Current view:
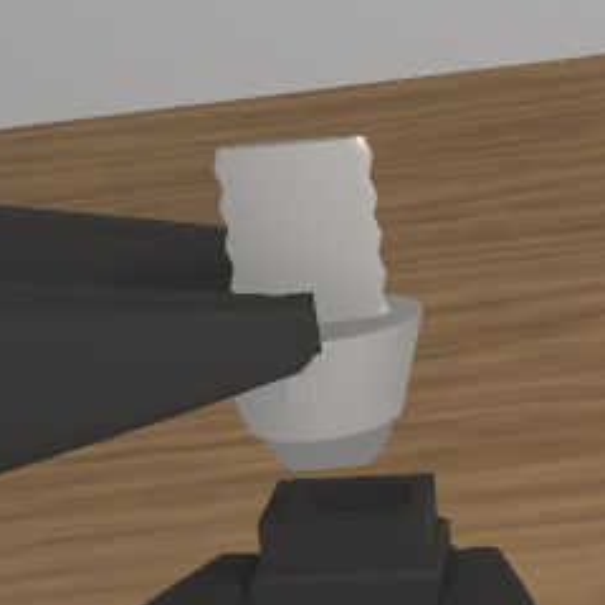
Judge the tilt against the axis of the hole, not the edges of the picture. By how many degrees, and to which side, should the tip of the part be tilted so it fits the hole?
2° to the left

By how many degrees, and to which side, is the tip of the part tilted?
2° to the right

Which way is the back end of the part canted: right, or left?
It's canted left.

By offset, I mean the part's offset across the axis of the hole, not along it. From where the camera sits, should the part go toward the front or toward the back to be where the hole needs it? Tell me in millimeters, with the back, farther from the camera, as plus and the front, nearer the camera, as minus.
+2 mm

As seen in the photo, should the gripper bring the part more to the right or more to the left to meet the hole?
It should bring it more to the right.

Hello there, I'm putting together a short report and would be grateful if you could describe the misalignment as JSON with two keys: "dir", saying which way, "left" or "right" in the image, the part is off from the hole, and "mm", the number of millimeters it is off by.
{"dir": "left", "mm": 2}

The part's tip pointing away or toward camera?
toward

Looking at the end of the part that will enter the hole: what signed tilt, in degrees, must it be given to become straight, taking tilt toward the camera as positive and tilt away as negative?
-4°

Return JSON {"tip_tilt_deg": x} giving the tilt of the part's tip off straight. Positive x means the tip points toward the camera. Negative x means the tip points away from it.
{"tip_tilt_deg": 4}
